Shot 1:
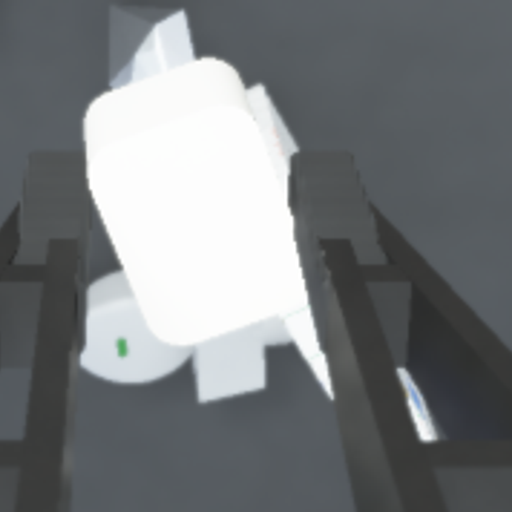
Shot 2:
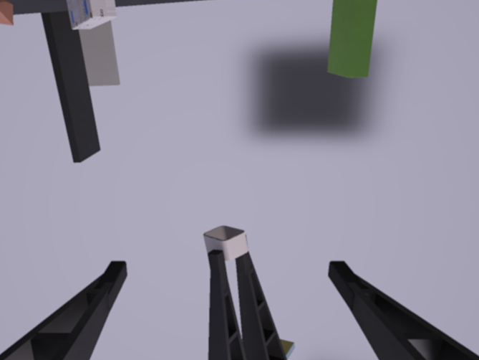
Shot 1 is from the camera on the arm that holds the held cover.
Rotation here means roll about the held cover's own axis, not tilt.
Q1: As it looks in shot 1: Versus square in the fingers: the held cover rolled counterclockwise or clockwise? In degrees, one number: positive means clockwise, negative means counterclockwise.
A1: -20

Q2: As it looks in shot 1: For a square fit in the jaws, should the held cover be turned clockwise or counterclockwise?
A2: clockwise
